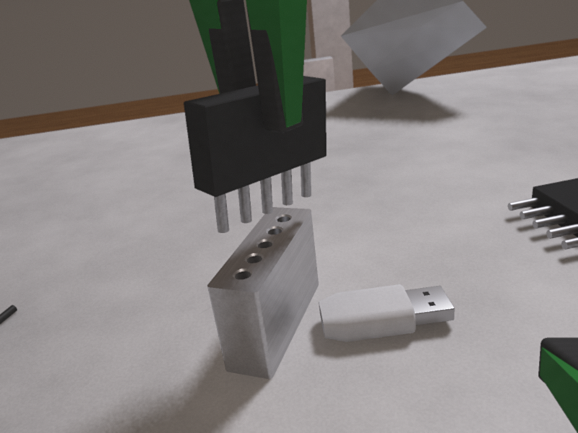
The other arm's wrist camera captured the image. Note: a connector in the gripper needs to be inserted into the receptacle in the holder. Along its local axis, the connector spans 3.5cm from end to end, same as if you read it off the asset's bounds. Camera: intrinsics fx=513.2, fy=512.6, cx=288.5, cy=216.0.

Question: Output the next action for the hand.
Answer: Swing the connector's back end 4° left, pivoting on its lower end. Turn it 27° counterclockwise, as seen from its back end. Move the connector 2.2 mm left and 3.7 mm closer to the camera. Then slide it straight in.
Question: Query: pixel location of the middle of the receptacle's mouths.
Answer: (264, 243)
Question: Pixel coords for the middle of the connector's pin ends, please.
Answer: (267, 211)
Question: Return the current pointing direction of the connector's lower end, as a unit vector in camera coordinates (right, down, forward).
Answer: [0.04, 0.90, 0.42]
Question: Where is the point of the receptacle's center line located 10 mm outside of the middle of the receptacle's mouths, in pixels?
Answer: (260, 212)
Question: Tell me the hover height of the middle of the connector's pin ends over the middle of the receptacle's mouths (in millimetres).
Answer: 8.2
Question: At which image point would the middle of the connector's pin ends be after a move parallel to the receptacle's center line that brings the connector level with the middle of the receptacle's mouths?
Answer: (271, 236)
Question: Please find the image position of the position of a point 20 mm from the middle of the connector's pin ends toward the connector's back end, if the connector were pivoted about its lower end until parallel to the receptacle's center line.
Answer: (258, 146)
